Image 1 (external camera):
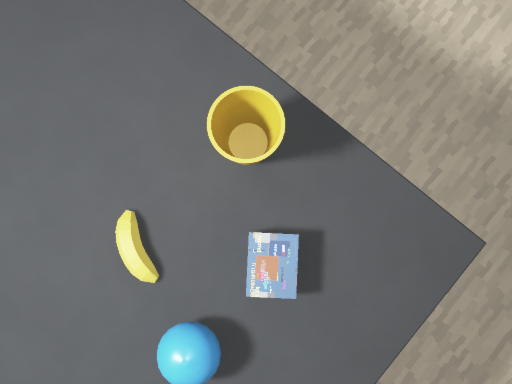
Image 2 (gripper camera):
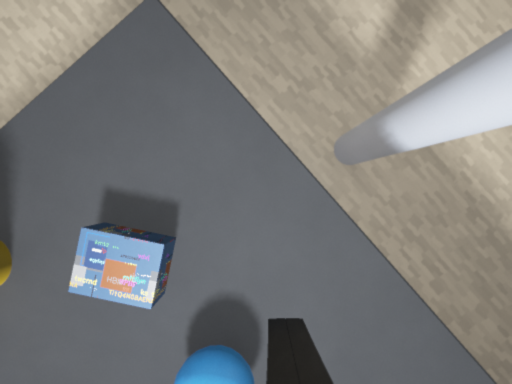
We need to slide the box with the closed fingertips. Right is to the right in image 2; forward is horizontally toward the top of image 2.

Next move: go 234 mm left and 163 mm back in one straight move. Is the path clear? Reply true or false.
true
